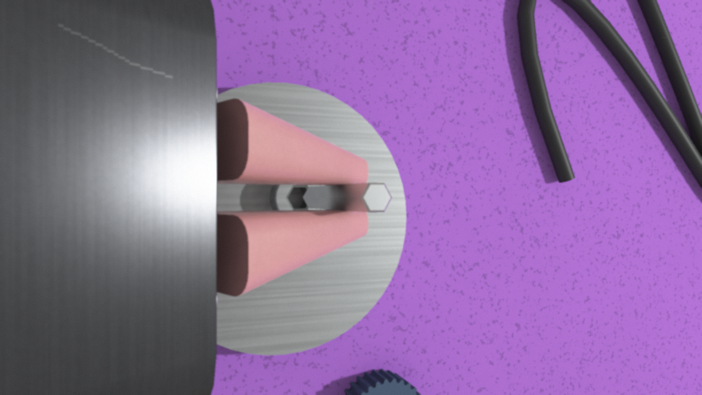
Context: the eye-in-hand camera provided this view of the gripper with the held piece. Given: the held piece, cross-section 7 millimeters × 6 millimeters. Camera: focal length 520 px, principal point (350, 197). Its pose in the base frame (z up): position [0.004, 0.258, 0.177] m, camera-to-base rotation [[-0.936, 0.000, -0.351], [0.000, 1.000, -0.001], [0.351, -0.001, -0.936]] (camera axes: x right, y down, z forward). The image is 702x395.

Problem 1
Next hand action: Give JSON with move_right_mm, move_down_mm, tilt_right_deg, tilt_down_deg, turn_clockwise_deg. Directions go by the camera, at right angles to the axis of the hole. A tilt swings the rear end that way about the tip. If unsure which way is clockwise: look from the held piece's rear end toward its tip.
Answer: {"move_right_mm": 0.1, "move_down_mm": 0.1, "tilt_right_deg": 0, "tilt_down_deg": 0, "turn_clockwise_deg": 0}
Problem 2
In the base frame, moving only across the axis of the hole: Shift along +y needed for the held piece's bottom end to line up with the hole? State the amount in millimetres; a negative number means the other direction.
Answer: 0.1
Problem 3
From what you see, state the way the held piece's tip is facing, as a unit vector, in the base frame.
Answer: [0.00, 0.00, -1.00]
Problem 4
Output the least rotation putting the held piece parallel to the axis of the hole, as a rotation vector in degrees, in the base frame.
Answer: [0, 0, 0]
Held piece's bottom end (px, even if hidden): (314, 197)
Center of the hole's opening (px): (300, 197)
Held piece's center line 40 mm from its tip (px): (368, 197)
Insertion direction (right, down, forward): [-0.35, 0.00, 0.94]
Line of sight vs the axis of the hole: 15°
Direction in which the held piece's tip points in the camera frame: [-0.35, 0.00, 0.94]
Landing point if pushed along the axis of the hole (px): (299, 197)
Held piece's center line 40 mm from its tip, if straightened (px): (368, 197)
